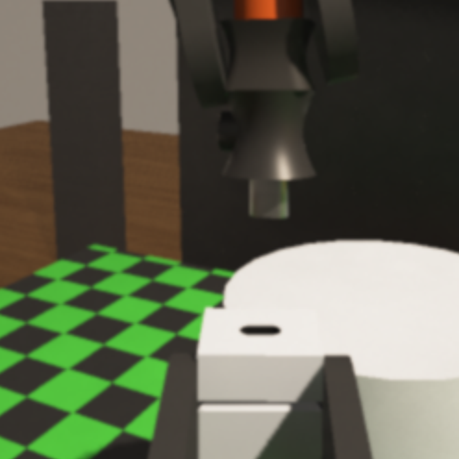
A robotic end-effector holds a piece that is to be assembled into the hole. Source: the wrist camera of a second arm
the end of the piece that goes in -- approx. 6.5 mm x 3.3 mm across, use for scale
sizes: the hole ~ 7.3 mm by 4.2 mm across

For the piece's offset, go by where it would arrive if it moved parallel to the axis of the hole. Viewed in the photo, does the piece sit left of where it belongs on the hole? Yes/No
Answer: No

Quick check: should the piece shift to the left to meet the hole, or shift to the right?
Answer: It should shift to the left.

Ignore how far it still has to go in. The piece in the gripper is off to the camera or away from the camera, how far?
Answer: Away from the camera, 1.8 mm.

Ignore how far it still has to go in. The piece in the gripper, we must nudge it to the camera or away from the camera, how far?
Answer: To the camera, 1.8 mm.

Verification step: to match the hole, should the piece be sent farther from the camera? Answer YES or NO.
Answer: NO

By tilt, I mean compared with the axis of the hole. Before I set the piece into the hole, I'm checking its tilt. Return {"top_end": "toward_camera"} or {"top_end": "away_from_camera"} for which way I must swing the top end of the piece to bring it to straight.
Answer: {"top_end": "toward_camera"}

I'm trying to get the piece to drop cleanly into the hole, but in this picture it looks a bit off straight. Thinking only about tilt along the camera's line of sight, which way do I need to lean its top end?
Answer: Toward the camera
